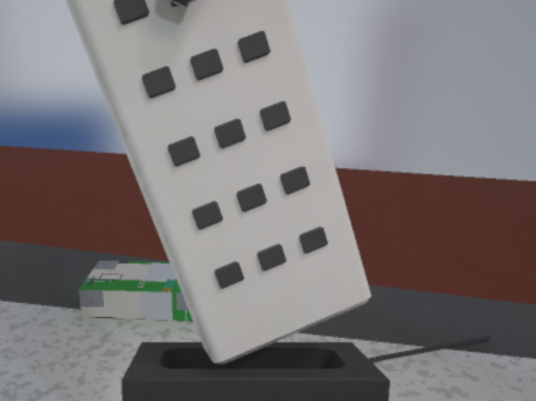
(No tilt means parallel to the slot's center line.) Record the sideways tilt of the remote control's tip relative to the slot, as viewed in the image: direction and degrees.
Right, 19°
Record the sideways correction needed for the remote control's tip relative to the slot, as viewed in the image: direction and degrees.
Left, 19°
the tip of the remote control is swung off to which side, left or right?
right
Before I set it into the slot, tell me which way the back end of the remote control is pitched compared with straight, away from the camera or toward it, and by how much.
Toward the camera by 10°
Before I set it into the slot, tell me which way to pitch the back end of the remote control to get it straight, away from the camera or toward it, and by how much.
Away from the camera by 10°
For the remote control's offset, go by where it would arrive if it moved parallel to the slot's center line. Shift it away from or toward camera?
Away
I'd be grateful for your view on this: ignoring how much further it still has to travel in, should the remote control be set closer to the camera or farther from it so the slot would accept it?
farther
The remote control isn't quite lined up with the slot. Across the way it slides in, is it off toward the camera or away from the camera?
toward
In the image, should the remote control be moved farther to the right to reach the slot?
No
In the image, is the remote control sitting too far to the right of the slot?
Yes
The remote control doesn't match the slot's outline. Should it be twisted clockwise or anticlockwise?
clockwise
